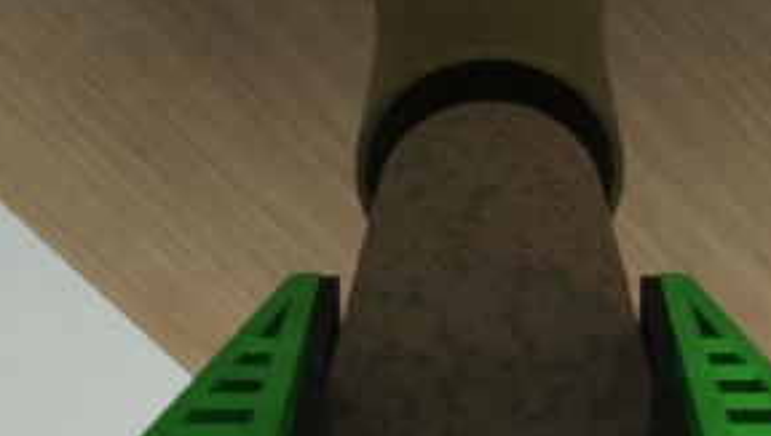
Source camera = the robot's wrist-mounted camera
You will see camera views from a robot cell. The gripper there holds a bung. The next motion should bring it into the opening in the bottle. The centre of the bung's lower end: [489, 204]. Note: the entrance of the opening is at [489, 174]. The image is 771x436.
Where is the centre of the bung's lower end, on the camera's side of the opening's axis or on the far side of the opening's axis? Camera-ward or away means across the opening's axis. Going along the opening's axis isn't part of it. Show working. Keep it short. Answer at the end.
Leading end at [489, 204], opening at [489, 174]
Gap along the axis ≈ 1.8 mm
Pushed straight in, it lands at [489, 197]
Its miss has a component of 23.1 px away from the camera
Scale that way ≈ 7.54 px/mm
Offset = 23.1 / 7.54 = 3.1 mm
Answer: far side

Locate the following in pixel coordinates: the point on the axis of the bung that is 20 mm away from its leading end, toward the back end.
[489, 294]

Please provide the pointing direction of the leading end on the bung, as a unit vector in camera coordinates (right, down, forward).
[0.00, -0.31, 0.95]

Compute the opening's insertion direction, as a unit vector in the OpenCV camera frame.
[0.00, -0.31, 0.95]
